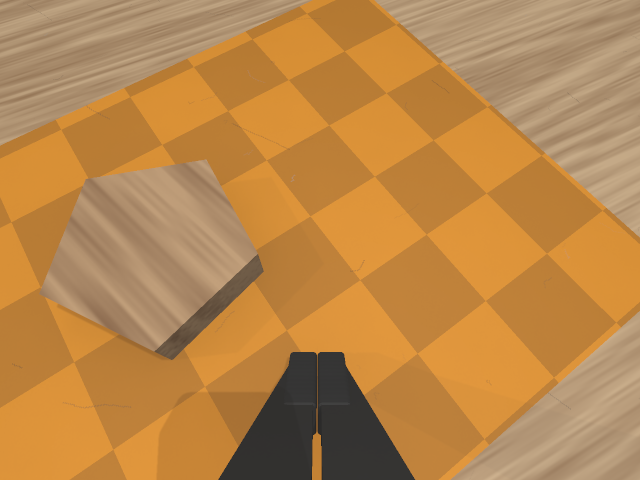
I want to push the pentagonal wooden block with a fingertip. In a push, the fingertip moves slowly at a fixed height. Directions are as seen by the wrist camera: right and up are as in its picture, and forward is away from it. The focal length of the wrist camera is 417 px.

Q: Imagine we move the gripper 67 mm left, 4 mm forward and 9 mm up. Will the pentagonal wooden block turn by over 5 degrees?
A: Yes
